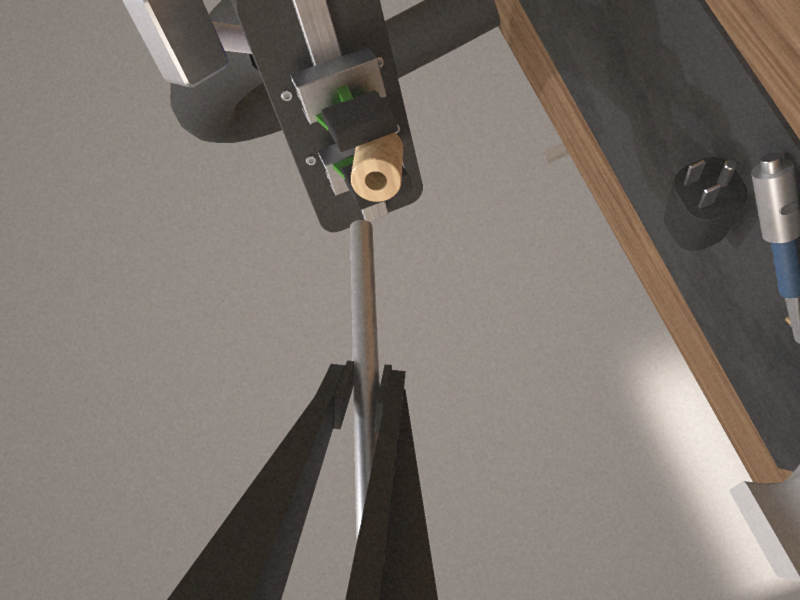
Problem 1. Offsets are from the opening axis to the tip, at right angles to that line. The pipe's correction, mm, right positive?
3.3 mm
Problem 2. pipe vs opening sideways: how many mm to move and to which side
3.3 mm, right
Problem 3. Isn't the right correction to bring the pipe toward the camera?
No
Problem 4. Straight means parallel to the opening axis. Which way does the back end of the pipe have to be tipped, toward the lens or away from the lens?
Toward the lens
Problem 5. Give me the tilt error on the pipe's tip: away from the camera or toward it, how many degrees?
Toward the camera, 14°
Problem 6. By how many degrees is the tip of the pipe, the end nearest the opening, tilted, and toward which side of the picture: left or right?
7° to the left
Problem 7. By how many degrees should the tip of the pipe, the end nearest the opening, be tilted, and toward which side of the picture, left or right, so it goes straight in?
7° to the right
